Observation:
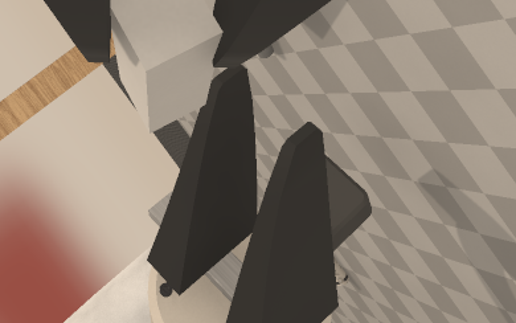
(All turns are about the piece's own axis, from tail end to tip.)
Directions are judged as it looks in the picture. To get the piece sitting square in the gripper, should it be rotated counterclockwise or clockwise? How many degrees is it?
30° clockwise

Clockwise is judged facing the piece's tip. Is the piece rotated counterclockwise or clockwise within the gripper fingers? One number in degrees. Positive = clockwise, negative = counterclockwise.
+30
